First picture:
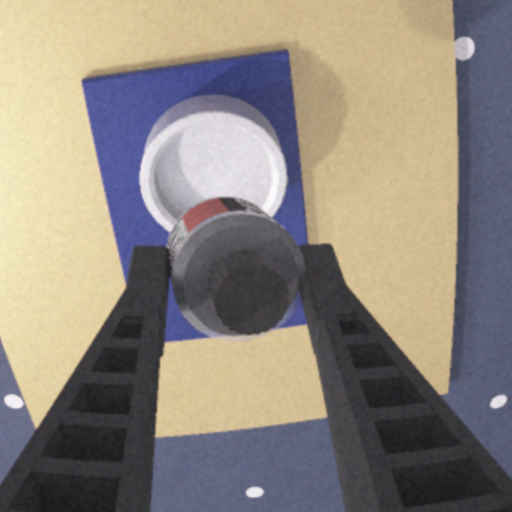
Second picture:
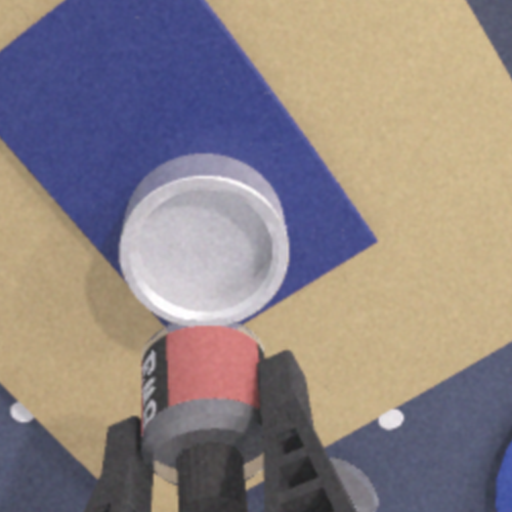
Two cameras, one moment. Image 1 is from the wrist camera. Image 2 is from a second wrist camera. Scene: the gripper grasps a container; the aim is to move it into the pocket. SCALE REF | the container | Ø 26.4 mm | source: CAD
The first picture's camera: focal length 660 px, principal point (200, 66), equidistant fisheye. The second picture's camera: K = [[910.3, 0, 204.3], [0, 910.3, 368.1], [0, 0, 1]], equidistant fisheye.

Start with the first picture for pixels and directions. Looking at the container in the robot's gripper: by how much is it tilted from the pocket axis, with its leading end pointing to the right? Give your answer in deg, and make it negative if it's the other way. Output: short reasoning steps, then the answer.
Leading end at (222, 250)
30 mm back along its center line: (243, 285)
If it were straight, that would be at (227, 328)
The difference has a component of 18.0 px to the right
At about 5.26 px/mm, that's 18.0 / 5.26 = 3.4 mm
Its back end leans asin(3.4 / 30) = 7° that way, so its leading end points to the left
So: -7

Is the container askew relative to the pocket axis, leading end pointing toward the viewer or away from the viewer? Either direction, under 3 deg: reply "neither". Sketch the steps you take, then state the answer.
Leading end at (222, 250)
30 mm back along its center line: (243, 285)
If it were straight, that would be at (227, 328)
The difference has a component of 36.9 px toward the viewer
At about 4.17 px/mm, that's 36.9 / 4.17 = 8.8 mm
Its back end leans asin(8.8 / 30) = 17° that way, so its leading end points away from the viewer
So: away

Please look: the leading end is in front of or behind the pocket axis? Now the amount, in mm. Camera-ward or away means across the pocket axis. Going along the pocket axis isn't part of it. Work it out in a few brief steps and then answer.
The first picture: leading end at (222, 250), pocket at (213, 181)
The second picture: leading end at (202, 351), pocket at (204, 255)
Let g be the gap along the axis, d the offset away from the first picture's camera, and s the offset to the right in the first picture
s ≈ 1.4 mm
In the first picture it looks 16.1 mm out along the axis: 0.42 g + 0.91 d - 0.01 s = 16.1
In the second picture it looks 20.4 mm out along the axis: 0.44 g - 0.77 d + 0.46 s = 20.4
Solving: g = 42.0 mm, d = -1.7 mm
So: in front, 1.7 mm

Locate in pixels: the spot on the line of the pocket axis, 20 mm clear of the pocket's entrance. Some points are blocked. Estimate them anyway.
(215, 213)

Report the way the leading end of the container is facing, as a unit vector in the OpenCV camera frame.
[-0.10, 0.05, 0.99]

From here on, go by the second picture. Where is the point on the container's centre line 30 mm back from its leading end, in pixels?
(210, 470)

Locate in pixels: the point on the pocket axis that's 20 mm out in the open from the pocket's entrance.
(204, 293)

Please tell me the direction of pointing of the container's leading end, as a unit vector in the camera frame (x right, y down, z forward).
[-0.05, -0.78, 0.62]

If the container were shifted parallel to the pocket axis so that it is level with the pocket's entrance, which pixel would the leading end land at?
(202, 263)

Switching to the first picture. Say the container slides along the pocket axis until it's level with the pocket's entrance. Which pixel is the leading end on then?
(218, 176)

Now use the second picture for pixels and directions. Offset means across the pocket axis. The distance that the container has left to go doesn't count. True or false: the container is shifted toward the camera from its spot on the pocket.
False

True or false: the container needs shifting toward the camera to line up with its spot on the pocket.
True
